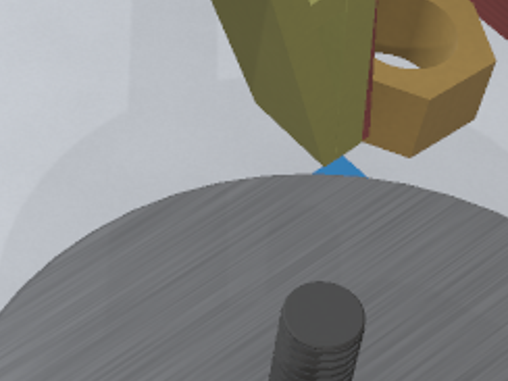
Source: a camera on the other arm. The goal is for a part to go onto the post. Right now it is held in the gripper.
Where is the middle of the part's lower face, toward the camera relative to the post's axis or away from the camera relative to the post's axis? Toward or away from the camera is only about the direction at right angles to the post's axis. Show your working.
Lower end at (385, 90), post at (324, 313)
Gap along the axis ≈ 35.8 mm
Pushed straight on, it lands at (337, 304)
Its miss has a component of 12.1 px away from the camera
Scale that way ≈ 6.98 px/mm
Offset = 12.1 / 6.98 = 1.7 mm
Answer: Away
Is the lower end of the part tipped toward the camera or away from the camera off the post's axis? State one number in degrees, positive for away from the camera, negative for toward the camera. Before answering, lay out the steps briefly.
If it were straight, the part would be seen about 44° from end-on
It's seen about 46° from end-on
Its top leans 46 - 44 = 2° away from the camera, so its lower end points toward the camera
Answer: -2
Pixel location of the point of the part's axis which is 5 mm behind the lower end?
(396, 55)
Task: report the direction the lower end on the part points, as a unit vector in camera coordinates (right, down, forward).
[-0.14, 0.66, 0.74]
